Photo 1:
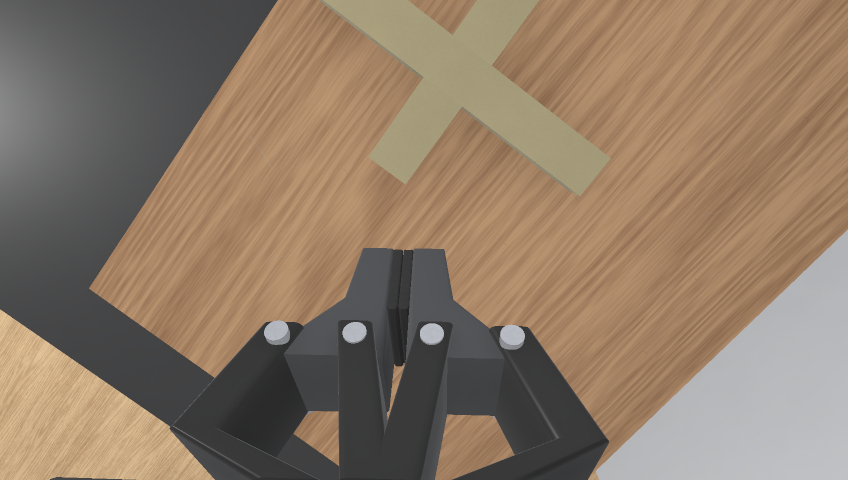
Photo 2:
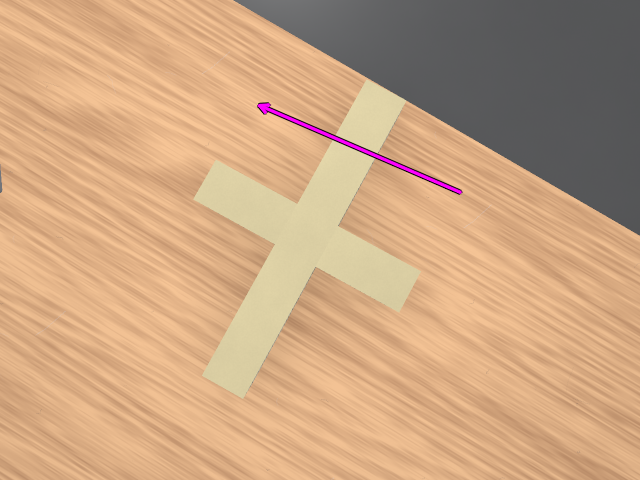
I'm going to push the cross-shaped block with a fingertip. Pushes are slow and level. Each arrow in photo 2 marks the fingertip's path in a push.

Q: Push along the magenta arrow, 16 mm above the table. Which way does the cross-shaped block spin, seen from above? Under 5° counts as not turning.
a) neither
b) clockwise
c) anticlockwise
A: c
